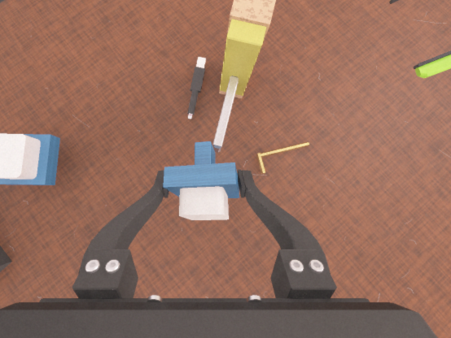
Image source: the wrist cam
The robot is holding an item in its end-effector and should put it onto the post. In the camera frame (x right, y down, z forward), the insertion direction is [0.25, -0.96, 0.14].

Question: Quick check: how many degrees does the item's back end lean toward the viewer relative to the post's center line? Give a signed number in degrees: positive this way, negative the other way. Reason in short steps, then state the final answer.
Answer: If it were straight, the item would be seen about 78° from end-on
It's seen about 66° from end-on
Its back end leans 78 - 66 = 12° toward the viewer, so its leading end points away from the viewer
So: 12
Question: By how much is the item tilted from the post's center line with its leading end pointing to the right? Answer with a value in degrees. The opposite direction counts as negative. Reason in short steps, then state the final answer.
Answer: Leading end at (205, 147)
50 mm back along its center line: (205, 215)
If it were straight, that would be at (188, 213)
The difference has a component of 17.0 px to the right
At about 1.42 px/mm, that's 17.0 / 1.42 = 12.0 mm
Its back end leans asin(12.0 / 50) = 14° that way, so its leading end points to the left
So: -14
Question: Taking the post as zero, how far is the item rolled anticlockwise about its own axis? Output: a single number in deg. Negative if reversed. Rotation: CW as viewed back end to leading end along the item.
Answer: 13
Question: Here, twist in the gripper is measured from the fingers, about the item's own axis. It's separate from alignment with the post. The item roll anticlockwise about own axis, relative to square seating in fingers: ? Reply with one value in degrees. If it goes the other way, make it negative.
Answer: 11
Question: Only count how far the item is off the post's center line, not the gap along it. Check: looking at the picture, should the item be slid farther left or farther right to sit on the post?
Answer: Farther right
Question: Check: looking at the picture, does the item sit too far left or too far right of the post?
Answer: Too far left
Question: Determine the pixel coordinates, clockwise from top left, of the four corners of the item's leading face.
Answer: (194, 142), (210, 140), (215, 152), (201, 154)
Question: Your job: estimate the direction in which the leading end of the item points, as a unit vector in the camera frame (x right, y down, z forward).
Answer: [0.00, -0.95, 0.33]
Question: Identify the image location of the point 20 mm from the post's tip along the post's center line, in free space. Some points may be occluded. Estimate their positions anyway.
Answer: (210, 173)
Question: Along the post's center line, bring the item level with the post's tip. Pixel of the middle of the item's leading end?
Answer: (206, 144)
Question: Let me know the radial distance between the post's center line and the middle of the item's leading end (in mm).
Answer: 14.5 mm
